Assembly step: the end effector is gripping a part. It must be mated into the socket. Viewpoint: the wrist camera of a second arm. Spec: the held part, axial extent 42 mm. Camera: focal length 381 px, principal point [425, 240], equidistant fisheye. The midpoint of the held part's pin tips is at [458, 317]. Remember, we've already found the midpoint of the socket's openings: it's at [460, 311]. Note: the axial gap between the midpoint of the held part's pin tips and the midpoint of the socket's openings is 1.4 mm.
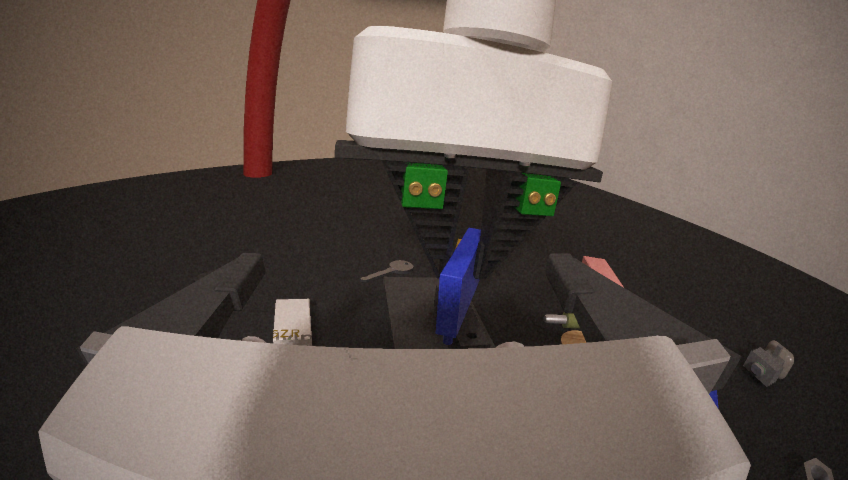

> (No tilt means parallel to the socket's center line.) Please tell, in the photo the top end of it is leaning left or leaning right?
left

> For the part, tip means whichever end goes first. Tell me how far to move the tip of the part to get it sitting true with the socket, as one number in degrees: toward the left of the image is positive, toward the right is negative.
3°

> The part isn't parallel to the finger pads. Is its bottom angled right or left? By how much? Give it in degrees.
Right, 4 deg

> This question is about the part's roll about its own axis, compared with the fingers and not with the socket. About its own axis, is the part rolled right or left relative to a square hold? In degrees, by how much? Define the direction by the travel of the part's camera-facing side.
Left, 27 deg

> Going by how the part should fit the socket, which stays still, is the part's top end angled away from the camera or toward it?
The top end is angled 2 degrees toward the camera.

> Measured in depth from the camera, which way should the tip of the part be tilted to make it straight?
Toward the camera

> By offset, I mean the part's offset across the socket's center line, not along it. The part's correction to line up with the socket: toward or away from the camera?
Away

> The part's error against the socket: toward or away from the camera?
Toward

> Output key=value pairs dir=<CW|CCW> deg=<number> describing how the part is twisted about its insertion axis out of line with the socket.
dir=CW deg=28

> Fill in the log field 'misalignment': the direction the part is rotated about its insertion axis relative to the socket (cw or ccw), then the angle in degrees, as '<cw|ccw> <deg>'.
cw 28

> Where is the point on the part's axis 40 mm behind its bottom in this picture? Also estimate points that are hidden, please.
[465, 252]

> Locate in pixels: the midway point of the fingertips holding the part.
[460, 276]

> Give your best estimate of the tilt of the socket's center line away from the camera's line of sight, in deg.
58 deg

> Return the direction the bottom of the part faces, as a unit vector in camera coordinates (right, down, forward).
[-0.05, 0.91, 0.40]

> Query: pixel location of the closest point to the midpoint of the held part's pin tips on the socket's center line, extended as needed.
[461, 309]

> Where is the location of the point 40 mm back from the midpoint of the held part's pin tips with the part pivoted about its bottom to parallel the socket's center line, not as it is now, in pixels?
[470, 251]

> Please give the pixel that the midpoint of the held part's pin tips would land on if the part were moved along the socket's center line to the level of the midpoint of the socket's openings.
[458, 319]
